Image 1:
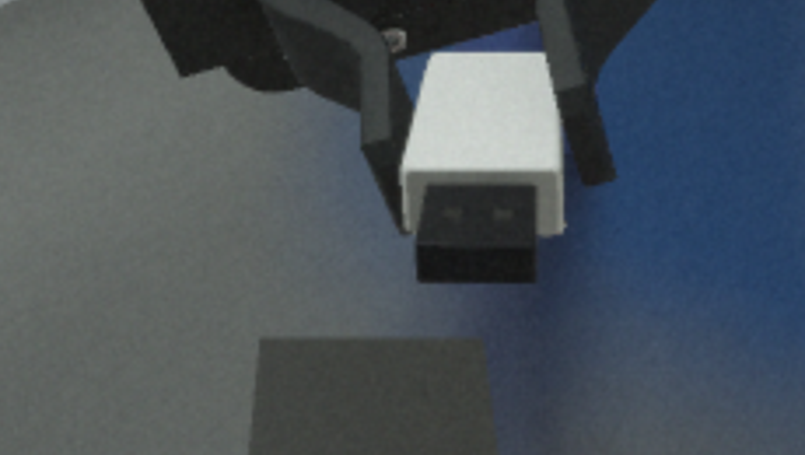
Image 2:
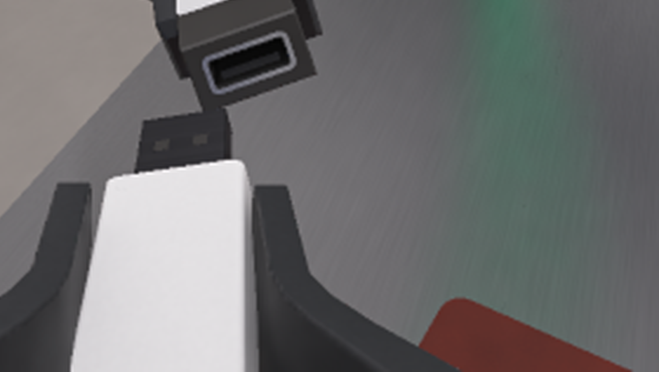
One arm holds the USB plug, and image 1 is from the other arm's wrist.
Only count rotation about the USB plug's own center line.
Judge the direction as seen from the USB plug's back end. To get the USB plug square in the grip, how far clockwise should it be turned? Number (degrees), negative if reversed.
14
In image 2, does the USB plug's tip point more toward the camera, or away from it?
away
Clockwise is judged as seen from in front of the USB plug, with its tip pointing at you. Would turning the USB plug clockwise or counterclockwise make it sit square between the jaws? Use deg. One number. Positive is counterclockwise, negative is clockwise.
14
